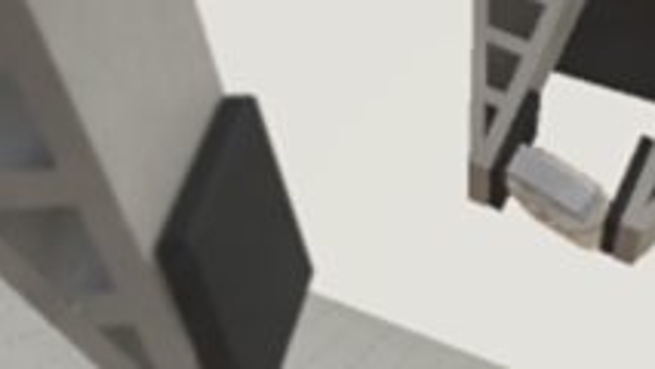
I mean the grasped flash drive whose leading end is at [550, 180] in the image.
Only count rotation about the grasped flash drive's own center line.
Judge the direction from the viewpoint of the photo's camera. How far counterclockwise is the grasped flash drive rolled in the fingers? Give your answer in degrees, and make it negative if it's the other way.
-10
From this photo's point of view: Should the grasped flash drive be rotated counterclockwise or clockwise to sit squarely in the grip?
counterclockwise
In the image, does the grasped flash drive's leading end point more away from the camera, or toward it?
toward
